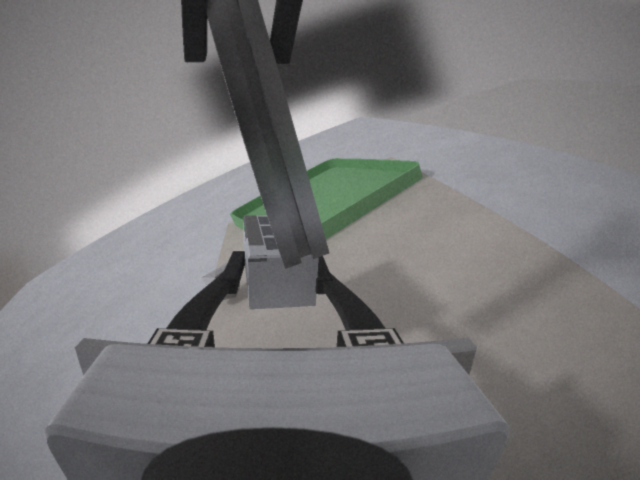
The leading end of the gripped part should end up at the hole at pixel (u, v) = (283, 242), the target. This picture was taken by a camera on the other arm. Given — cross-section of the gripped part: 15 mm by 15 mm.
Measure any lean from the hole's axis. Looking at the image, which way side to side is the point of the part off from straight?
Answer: Right
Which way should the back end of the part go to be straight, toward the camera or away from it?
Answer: Away from the camera, by 3°.
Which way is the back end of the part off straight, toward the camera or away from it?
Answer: Toward the camera, by 3°.
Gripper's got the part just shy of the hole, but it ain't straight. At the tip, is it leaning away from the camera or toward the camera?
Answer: Away
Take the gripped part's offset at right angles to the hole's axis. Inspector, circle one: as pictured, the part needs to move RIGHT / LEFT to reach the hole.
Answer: Left
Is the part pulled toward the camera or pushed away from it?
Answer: pulled
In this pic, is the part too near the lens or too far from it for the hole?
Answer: Too near
